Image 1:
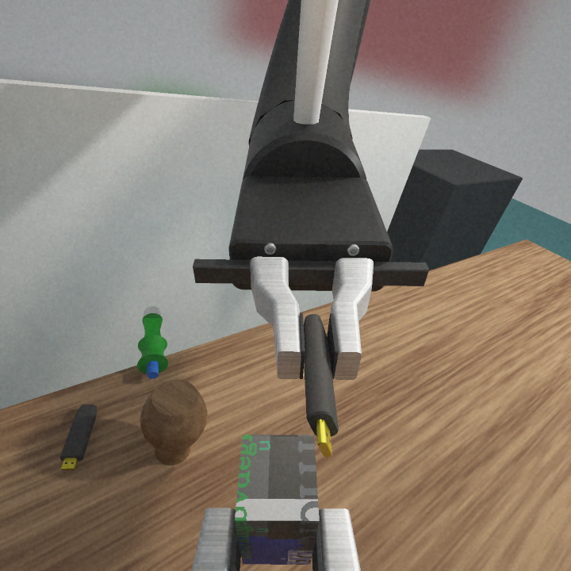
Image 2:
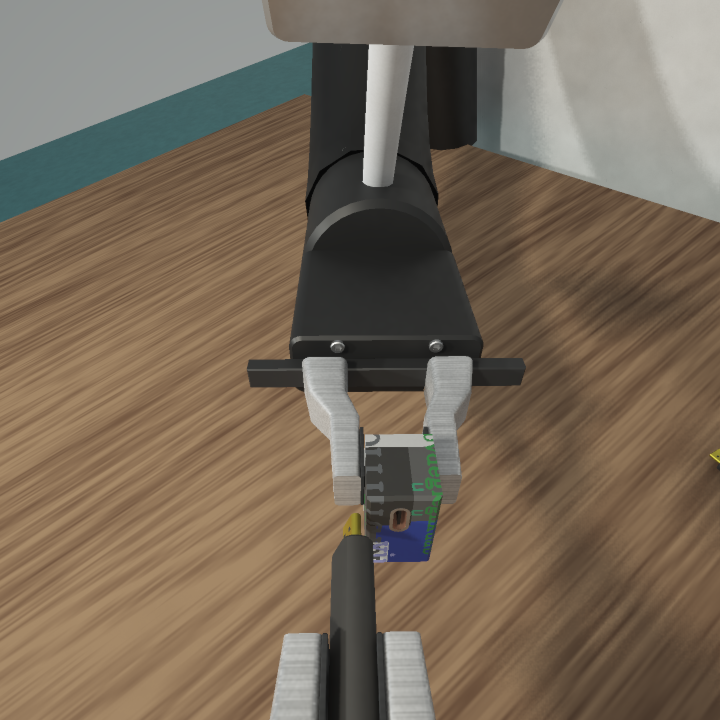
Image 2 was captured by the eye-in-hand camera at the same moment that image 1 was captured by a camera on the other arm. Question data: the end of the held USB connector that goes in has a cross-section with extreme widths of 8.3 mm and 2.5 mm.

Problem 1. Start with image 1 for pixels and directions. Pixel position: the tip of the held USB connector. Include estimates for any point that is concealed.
(325, 450)
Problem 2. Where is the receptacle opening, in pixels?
(280, 450)
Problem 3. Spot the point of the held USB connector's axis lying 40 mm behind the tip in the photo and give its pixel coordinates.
(315, 338)
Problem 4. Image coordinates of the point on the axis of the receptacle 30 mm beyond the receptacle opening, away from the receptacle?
(281, 361)
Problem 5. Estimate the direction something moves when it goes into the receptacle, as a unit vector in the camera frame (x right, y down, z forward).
[0.00, 0.64, -0.77]
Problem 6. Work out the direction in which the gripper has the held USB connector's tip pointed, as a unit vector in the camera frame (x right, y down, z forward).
[0.00, 0.64, -0.77]
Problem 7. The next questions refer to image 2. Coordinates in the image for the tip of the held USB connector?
(351, 521)
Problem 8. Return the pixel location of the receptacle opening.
(399, 520)
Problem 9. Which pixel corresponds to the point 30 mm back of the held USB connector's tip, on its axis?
(352, 658)
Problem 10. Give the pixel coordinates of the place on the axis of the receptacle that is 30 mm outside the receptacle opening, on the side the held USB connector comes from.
(411, 657)
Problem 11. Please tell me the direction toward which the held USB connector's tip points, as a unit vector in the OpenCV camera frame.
[-0.02, -0.65, 0.76]
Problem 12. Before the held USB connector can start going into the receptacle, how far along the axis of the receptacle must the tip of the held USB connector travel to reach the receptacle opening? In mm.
0.2 mm
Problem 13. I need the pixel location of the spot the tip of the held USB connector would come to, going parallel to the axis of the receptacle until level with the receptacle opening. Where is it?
(351, 520)
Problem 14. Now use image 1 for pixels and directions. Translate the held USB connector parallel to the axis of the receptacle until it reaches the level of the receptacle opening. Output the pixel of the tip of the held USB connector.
(325, 451)
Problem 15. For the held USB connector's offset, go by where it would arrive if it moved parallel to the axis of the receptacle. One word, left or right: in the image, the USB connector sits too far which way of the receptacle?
right
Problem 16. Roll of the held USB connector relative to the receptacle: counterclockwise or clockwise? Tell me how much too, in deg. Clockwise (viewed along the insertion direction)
clockwise, 19°
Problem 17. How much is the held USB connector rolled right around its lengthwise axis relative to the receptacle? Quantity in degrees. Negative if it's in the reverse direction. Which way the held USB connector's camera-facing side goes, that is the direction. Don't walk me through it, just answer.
-19
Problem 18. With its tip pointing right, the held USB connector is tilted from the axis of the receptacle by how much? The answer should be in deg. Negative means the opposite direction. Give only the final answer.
0
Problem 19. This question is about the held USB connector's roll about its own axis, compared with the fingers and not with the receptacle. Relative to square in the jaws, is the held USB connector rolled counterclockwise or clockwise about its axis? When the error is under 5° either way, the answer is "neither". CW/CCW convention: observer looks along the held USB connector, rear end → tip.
clockwise
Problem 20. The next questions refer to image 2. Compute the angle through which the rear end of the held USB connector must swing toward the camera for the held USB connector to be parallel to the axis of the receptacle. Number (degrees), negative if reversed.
0
